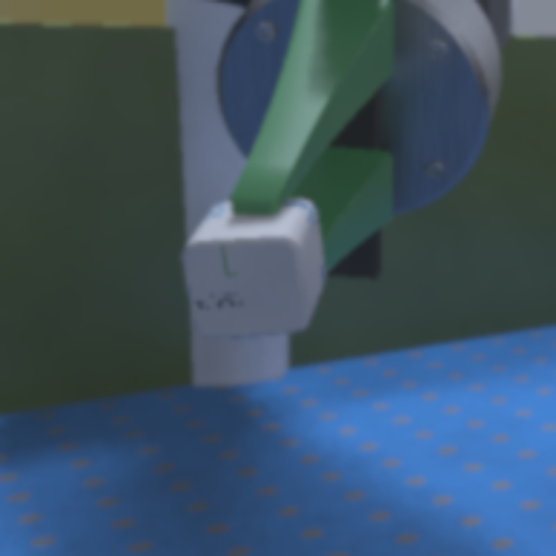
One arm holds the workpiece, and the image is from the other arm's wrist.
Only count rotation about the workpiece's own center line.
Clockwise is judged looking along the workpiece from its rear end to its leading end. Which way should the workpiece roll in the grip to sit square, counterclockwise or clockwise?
Counterclockwise
